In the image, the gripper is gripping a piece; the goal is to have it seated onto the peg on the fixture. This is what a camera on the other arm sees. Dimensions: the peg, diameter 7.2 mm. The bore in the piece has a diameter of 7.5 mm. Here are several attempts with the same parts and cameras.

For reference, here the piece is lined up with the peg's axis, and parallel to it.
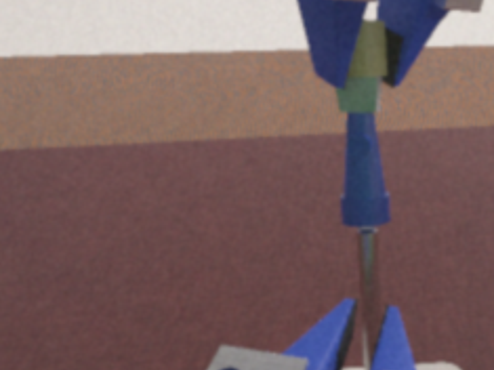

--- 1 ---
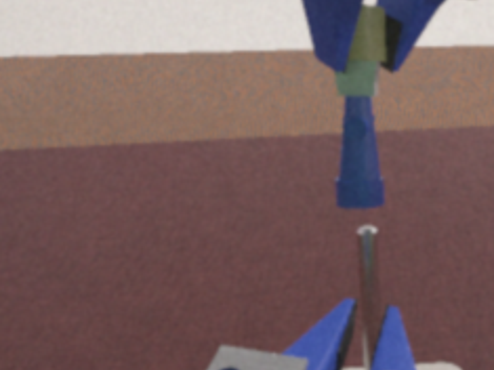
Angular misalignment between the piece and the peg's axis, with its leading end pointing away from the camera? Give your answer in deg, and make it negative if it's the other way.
-1

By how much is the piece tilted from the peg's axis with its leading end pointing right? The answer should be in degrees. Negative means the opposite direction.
-2

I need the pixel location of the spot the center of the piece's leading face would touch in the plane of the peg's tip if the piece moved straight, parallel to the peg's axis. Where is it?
(361, 224)

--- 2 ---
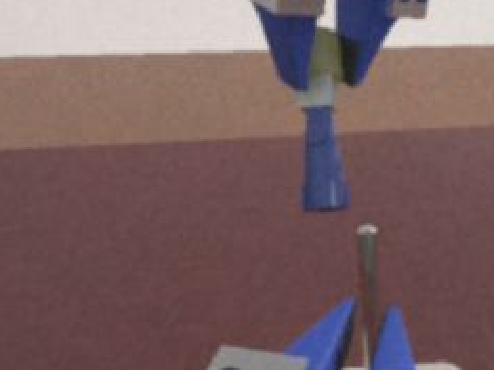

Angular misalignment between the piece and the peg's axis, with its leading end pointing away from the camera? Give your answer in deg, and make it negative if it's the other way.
-19

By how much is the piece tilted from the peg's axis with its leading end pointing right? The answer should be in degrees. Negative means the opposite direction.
1

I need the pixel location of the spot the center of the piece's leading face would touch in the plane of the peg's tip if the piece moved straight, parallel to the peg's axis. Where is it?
(326, 219)

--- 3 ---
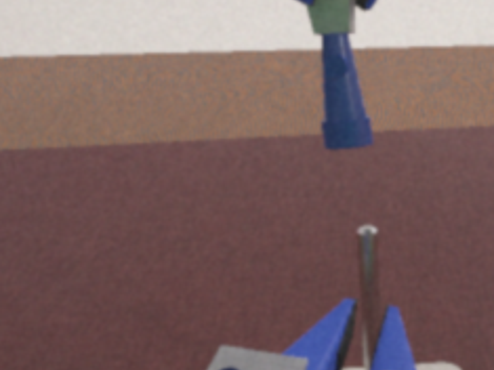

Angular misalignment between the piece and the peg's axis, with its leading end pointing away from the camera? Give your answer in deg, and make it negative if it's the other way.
1

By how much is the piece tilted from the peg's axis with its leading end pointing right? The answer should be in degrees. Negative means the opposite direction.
4

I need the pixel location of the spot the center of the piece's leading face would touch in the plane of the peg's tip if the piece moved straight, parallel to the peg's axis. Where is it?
(353, 224)

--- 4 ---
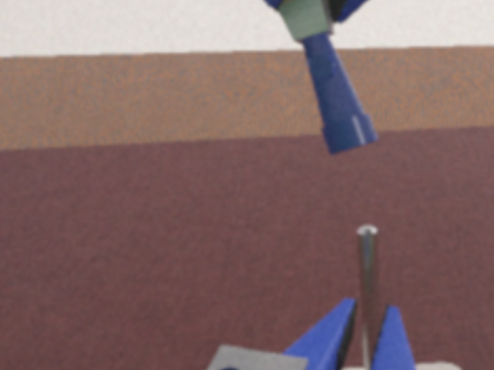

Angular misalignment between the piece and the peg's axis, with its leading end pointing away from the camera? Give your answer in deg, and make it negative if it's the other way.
-7

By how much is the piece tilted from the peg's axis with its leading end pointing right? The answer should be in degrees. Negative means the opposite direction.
16

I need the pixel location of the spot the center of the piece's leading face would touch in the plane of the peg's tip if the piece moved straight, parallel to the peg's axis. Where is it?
(359, 229)

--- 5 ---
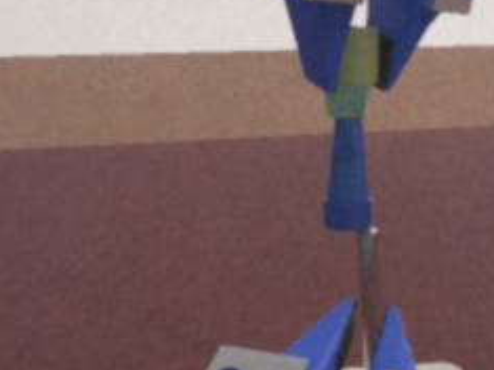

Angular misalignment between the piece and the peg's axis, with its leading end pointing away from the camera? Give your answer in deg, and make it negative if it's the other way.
2

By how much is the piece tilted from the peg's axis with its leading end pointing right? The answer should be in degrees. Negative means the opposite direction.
-4

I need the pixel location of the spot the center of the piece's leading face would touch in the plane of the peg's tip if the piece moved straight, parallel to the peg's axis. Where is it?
(347, 227)

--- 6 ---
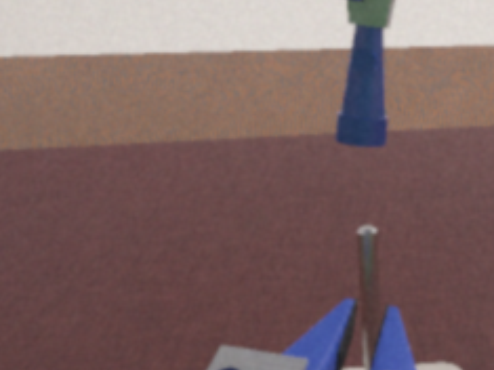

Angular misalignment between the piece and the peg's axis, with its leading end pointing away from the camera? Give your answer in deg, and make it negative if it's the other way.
4

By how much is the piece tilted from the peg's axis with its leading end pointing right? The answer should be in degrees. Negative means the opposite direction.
-7

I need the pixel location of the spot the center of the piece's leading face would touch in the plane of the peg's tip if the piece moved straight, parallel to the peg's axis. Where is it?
(365, 229)
